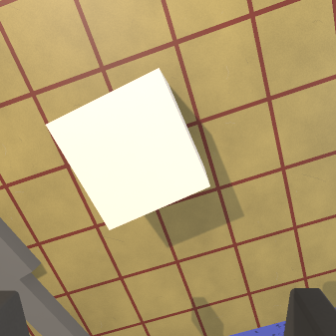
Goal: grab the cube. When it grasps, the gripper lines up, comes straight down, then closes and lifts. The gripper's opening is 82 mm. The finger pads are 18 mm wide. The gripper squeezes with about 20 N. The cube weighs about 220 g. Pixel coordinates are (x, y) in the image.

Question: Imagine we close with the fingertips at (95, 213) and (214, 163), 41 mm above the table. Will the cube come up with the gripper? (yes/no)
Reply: yes
